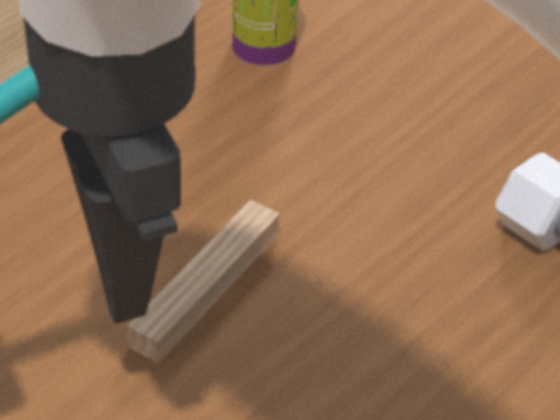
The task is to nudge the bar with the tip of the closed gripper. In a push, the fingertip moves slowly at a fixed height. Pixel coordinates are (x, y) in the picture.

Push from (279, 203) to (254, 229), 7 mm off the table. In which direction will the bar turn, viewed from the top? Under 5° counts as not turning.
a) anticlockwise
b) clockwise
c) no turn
c
